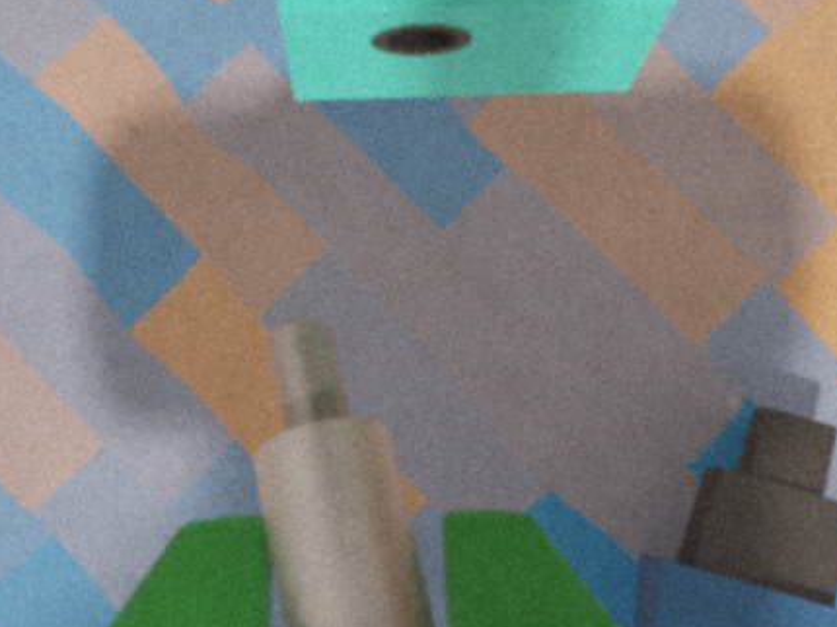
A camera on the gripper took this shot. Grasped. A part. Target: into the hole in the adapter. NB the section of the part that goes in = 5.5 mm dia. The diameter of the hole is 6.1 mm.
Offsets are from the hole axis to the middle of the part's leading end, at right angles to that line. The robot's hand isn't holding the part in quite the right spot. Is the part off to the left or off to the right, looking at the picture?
It's off to the left.
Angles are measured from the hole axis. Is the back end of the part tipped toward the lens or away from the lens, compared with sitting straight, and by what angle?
Toward the lens, 18°
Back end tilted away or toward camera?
toward
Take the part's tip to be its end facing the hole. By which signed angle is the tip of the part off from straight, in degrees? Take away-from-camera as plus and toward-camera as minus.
+18°
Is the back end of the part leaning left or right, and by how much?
Right, 10°
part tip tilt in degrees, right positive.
-10
